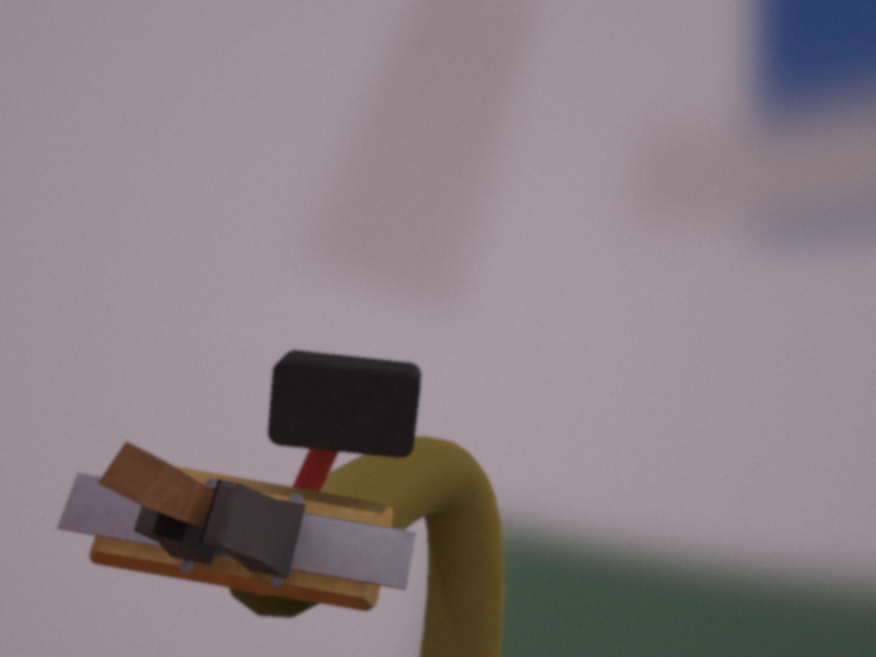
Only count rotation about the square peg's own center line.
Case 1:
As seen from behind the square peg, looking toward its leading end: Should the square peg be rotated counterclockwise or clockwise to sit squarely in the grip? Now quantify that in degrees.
16 degrees clockwise
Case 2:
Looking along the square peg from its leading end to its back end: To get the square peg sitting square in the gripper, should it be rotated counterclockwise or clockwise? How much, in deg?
16 degrees counterclockwise
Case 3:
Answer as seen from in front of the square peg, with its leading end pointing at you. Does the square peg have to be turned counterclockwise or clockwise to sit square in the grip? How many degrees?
16 degrees counterclockwise
